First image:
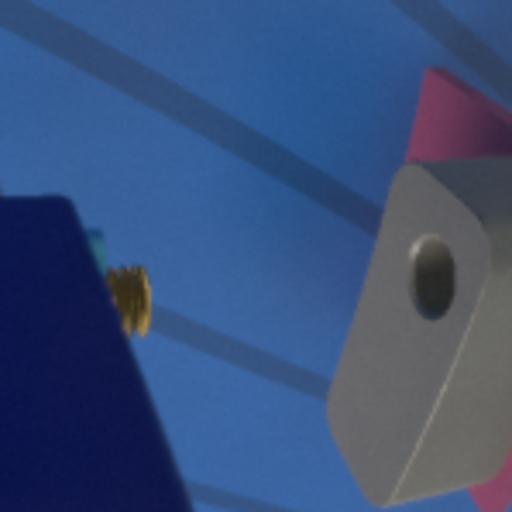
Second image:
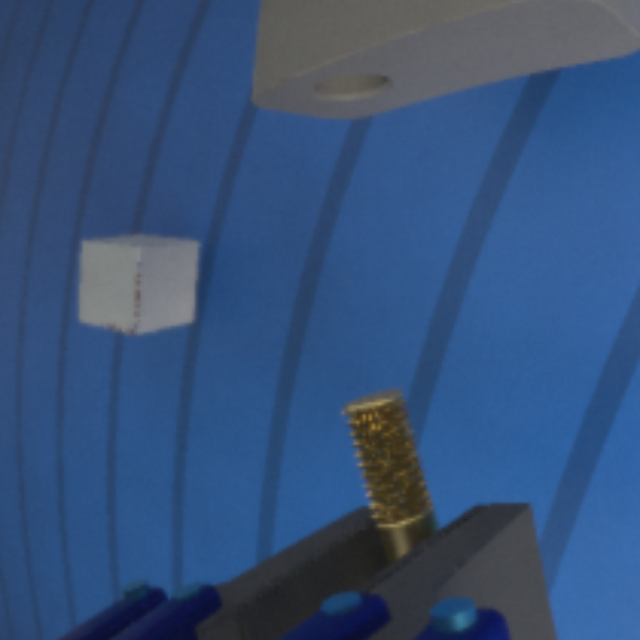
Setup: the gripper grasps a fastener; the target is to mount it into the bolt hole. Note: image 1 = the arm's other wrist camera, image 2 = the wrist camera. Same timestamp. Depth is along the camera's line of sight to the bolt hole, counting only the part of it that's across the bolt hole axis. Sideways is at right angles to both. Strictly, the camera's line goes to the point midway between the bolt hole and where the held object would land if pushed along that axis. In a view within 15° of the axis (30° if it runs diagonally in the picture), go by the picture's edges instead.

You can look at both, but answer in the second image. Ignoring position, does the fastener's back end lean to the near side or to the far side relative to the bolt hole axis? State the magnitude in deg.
Far side, 1.6°
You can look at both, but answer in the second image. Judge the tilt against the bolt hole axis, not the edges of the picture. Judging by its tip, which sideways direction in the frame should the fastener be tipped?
Right
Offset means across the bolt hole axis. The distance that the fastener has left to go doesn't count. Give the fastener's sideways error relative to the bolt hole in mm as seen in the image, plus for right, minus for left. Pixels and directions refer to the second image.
+1.0 mm
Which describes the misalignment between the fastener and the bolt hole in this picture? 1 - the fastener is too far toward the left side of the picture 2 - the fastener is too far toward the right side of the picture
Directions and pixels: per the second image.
2
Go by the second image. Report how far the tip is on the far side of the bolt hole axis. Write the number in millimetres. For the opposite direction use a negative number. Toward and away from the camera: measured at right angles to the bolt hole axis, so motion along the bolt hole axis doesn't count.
0.6
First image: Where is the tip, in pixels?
(144, 300)
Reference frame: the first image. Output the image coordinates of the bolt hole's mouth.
(430, 276)
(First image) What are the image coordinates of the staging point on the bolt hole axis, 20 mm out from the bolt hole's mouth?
(316, 289)
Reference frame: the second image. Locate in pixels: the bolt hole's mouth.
(350, 88)
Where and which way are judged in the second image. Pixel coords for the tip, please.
(373, 397)
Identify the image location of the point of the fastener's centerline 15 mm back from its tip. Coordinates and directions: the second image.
(398, 494)
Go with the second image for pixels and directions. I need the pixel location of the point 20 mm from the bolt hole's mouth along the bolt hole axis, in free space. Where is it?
(350, 224)
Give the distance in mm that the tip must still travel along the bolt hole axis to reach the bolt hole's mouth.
45.0 mm
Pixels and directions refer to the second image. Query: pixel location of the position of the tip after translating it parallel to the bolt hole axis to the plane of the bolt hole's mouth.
(357, 88)
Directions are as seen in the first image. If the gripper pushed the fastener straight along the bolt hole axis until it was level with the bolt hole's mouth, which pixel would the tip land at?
(426, 275)
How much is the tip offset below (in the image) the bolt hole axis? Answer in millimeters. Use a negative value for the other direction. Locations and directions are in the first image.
-0.3
